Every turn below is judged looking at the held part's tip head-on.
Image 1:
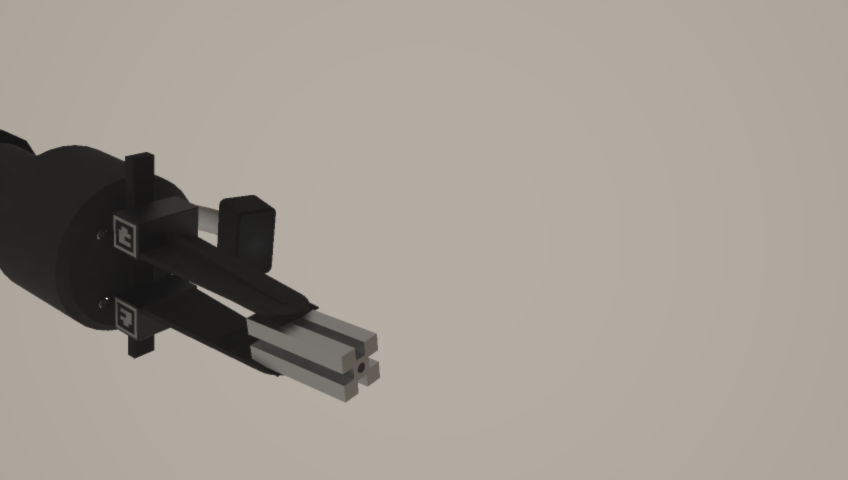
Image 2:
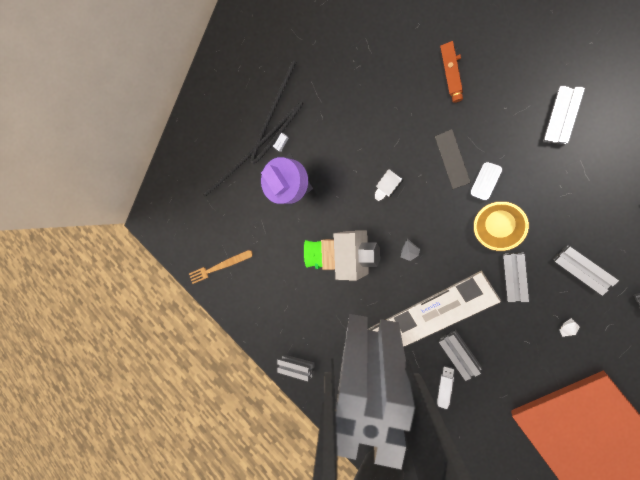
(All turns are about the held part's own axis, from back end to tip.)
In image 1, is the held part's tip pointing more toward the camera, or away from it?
toward
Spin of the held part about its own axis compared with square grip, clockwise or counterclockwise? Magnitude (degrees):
counterclockwise, 7 deg
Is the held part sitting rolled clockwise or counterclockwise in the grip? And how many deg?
counterclockwise, 7 deg
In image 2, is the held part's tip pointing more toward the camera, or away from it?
away
